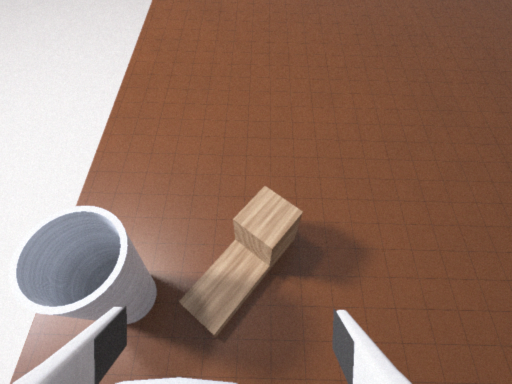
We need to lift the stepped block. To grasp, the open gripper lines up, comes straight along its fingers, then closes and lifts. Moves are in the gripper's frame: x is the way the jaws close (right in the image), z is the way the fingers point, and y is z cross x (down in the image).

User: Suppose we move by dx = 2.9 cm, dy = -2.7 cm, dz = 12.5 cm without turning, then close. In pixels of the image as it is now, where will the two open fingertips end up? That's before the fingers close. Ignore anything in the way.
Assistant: [224, 218] and [330, 220]

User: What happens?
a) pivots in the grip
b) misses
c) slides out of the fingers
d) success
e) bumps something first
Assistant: d
